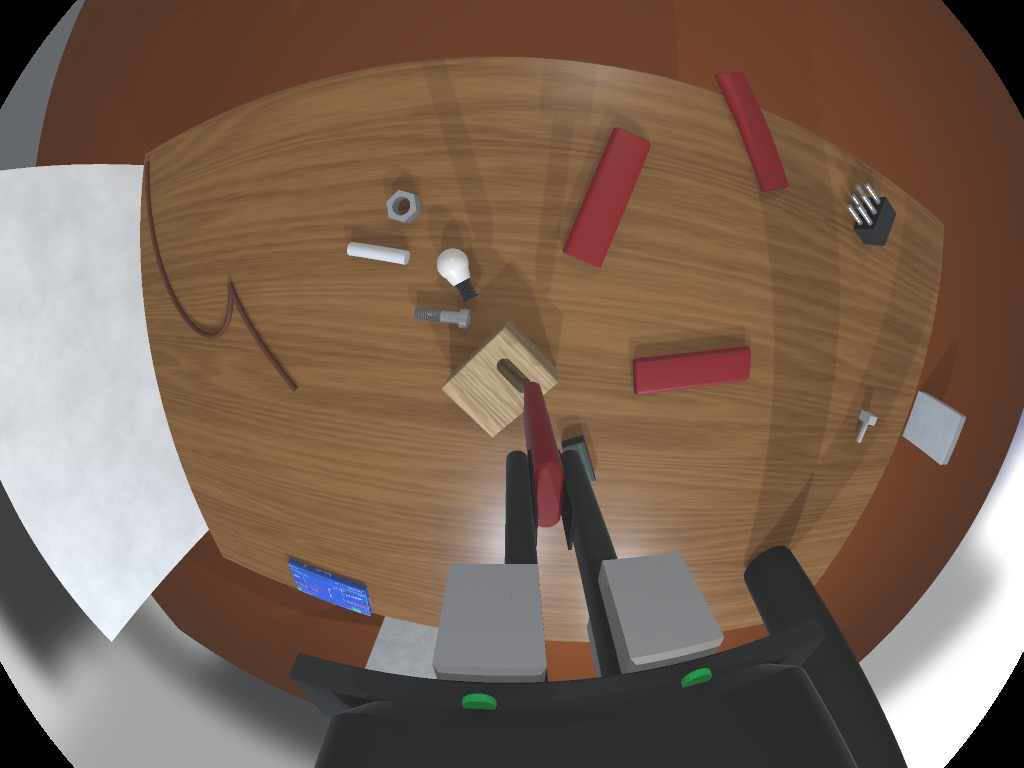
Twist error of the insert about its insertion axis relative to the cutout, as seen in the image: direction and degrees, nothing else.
clockwise 44°
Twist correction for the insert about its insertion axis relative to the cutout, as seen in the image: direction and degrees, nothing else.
counterclockwise 44°
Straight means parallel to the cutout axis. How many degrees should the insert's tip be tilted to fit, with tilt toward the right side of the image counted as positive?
4°
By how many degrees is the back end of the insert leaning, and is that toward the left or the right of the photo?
4°, toward the right.
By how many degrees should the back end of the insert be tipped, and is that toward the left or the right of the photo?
4°, toward the left.
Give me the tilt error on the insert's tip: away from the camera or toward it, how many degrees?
Away from the camera, 4°
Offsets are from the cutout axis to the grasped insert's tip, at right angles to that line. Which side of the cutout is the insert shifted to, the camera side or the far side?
The far side, 7.5 mm.
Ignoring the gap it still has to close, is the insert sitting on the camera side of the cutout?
No
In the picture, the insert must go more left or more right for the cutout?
More left
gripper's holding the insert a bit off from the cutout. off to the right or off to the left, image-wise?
to the right
